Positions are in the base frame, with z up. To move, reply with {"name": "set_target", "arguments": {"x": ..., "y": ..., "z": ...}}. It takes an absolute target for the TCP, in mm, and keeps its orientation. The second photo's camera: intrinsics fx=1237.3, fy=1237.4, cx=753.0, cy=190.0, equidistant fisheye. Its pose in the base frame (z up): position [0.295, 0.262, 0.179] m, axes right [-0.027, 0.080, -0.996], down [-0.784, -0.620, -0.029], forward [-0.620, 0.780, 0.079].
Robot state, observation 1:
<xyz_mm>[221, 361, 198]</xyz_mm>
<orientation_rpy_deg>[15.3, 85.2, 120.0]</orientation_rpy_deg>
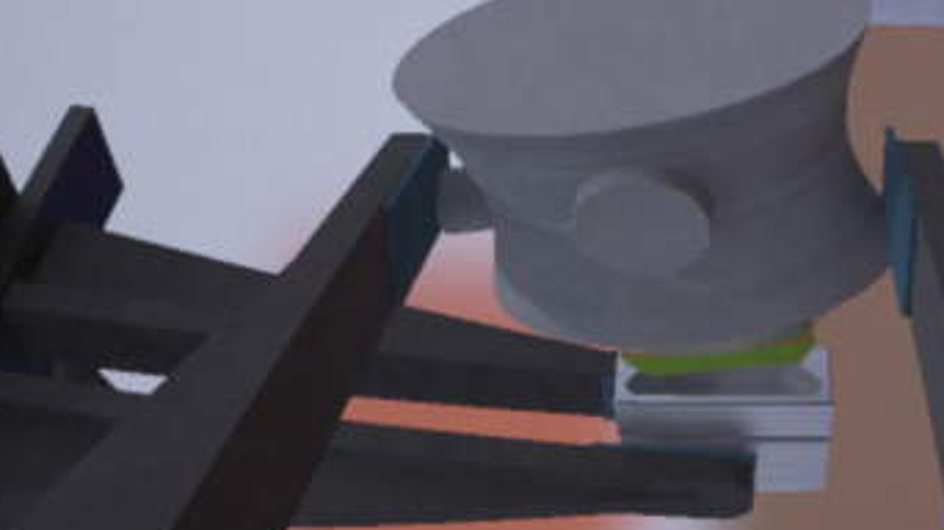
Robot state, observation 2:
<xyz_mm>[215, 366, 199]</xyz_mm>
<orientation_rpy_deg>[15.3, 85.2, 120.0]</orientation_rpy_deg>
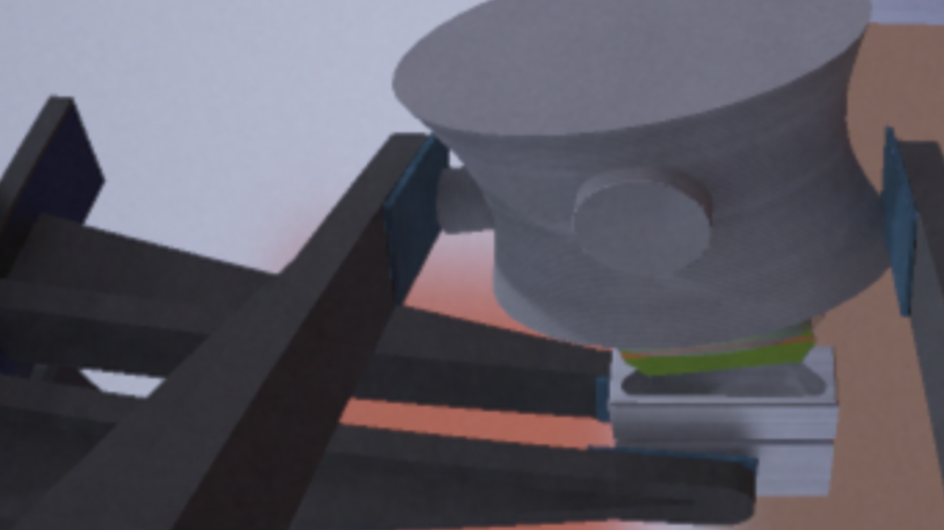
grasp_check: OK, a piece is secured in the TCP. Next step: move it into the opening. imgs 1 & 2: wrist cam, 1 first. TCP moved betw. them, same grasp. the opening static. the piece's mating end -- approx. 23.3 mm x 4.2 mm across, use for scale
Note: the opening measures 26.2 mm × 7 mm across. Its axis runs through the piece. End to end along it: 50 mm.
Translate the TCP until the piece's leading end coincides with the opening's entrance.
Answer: {"name": "set_target", "arguments": {"x": 208, "y": 370, "z": 200}}
